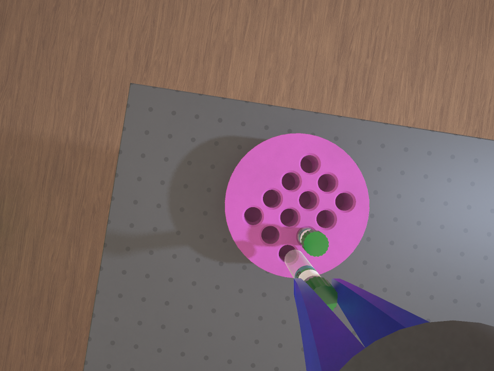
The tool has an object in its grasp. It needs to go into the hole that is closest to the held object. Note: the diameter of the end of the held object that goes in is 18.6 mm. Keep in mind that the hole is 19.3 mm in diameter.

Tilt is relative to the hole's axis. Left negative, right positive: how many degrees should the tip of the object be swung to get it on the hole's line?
8°

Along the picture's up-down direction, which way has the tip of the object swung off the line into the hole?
Upward

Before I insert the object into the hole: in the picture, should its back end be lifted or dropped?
Lifted

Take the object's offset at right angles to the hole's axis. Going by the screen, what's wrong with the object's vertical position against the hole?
It's high
